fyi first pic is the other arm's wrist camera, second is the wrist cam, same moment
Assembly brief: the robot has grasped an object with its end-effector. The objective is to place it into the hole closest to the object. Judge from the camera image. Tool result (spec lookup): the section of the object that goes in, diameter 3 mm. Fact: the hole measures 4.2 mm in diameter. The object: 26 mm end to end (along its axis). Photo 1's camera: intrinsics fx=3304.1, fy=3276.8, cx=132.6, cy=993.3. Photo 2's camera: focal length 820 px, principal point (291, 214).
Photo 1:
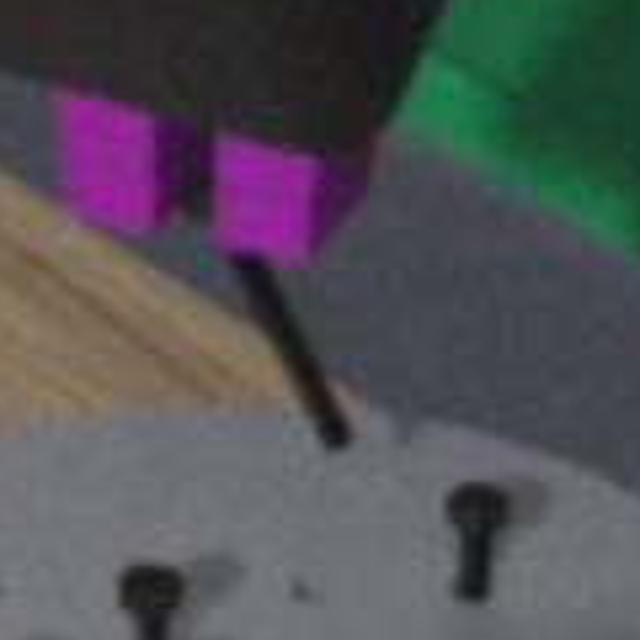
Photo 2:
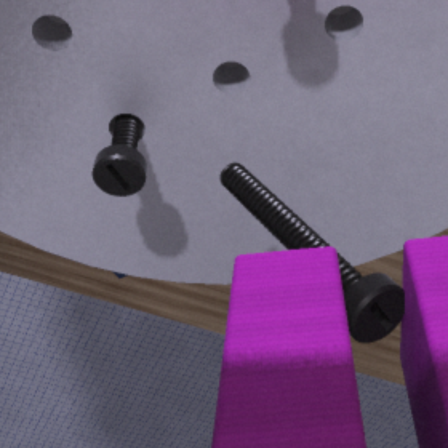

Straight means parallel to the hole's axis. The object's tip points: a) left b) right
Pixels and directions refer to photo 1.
b
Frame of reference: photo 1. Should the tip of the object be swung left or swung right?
It should be swung left.
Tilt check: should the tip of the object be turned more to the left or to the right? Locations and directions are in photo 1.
left
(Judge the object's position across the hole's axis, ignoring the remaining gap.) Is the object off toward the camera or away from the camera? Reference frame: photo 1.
away from the camera
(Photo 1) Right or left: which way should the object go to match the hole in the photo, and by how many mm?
Left, 2 mm
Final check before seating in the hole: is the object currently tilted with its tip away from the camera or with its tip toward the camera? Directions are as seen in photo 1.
It is tilted with its tip 6.9° toward the camera.
